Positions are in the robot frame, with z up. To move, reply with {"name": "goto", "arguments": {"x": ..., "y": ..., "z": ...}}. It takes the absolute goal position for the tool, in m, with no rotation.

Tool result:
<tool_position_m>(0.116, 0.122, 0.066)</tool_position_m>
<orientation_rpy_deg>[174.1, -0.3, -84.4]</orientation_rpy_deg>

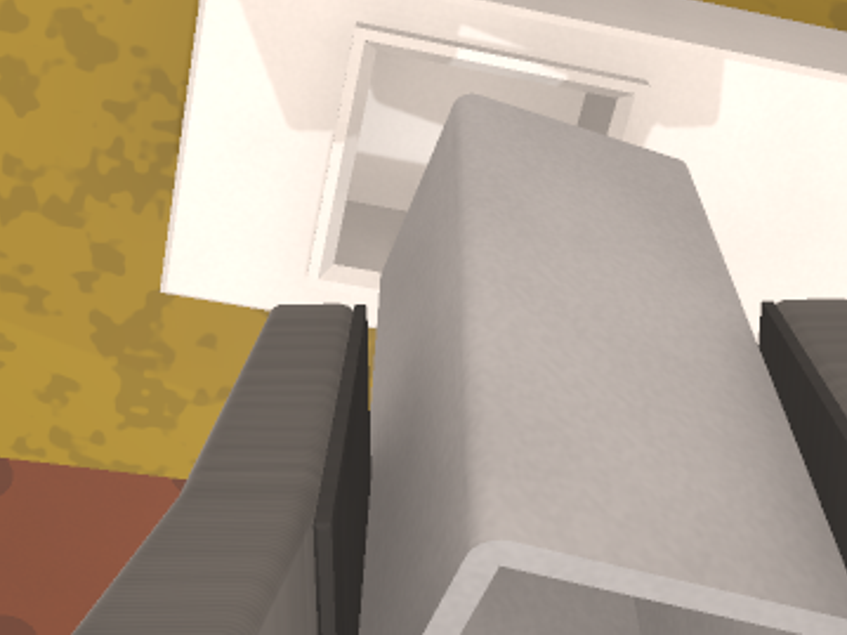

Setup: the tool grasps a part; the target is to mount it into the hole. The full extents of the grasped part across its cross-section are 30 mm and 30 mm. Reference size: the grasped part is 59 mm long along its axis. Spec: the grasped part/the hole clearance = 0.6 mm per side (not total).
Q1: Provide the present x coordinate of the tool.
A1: 0.116
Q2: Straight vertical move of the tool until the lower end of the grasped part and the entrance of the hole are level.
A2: {"name": "goto", "arguments": {"x": 0.116, "y": 0.122, "z": 0.057}}
